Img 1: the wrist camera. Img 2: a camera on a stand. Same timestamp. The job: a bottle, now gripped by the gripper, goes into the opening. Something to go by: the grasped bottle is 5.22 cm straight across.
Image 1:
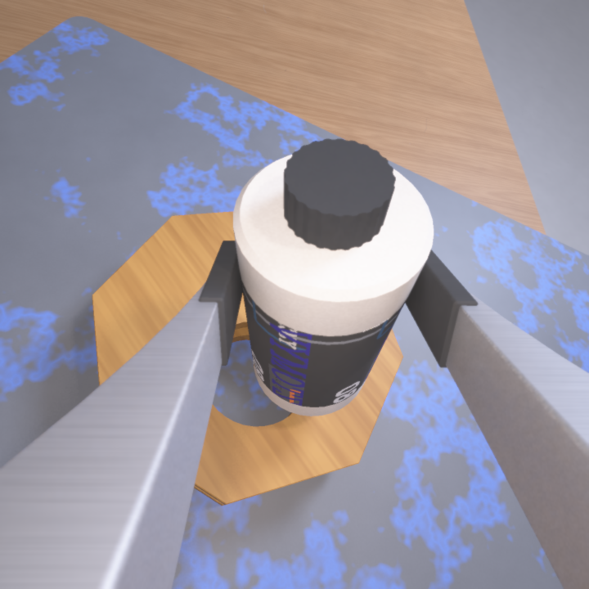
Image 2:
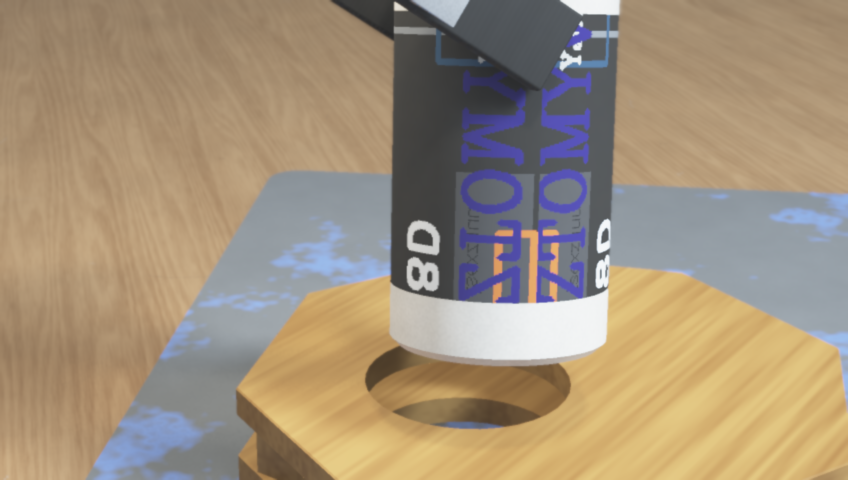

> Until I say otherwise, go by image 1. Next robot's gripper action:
Tilt the bottle's upper end 12° right and 4° down in the image, pivoting on its bottom. Shift the bottle 21.6 mm left. Then push it straight in.
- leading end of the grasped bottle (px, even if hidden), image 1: x=310, y=360
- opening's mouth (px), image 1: x=257, y=370
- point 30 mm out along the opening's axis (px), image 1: x=267, y=349
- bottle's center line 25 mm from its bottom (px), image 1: x=314, y=336
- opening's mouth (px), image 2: x=467, y=379
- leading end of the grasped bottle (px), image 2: x=497, y=341
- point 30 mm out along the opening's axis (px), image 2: x=471, y=273
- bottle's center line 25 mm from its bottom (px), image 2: x=499, y=239
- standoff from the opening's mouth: 20.7 mm
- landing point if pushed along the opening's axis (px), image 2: x=494, y=417
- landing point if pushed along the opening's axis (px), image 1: x=299, y=373
